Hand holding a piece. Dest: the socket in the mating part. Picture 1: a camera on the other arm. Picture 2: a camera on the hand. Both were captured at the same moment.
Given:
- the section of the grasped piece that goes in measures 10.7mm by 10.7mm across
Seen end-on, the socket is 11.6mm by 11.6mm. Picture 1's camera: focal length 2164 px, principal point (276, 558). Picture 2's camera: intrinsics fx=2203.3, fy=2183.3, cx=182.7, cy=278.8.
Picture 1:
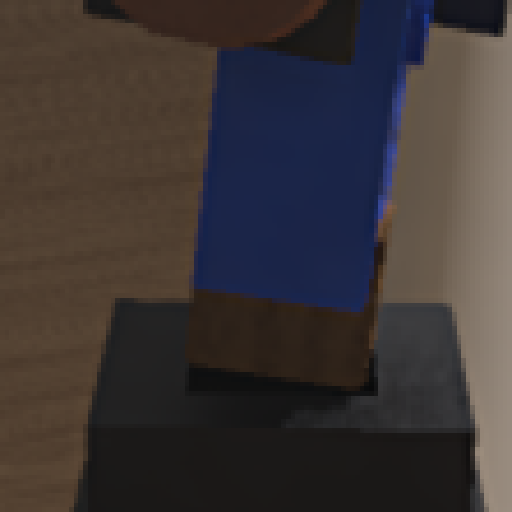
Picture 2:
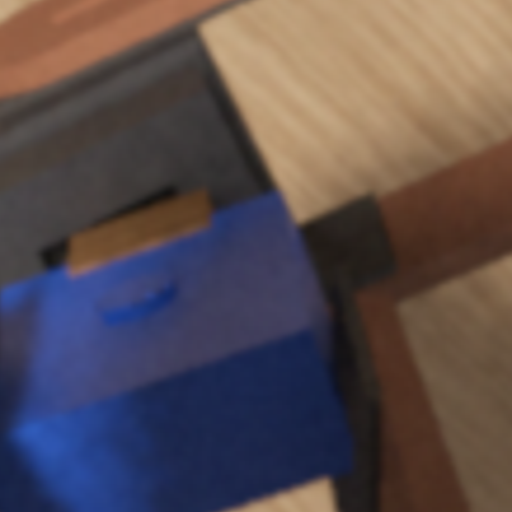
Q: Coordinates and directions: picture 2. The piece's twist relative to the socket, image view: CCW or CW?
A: CW
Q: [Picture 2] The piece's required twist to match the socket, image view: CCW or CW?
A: CCW
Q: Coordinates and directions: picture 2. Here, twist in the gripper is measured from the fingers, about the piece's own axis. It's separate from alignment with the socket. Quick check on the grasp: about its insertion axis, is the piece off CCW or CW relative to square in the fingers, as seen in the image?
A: CCW
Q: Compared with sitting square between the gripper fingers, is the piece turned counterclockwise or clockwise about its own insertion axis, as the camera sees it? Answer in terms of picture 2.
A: Counterclockwise
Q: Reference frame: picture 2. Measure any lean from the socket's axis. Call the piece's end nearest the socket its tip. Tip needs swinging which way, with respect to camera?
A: Toward the camera.
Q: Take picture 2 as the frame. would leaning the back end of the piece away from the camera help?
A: yes
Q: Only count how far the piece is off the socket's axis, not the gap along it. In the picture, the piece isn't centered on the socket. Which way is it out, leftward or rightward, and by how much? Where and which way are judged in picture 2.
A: Rightward, 2.0 mm
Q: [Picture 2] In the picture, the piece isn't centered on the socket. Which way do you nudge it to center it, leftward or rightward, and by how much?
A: Leftward, 2.0 mm
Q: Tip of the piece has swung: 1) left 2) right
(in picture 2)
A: 2
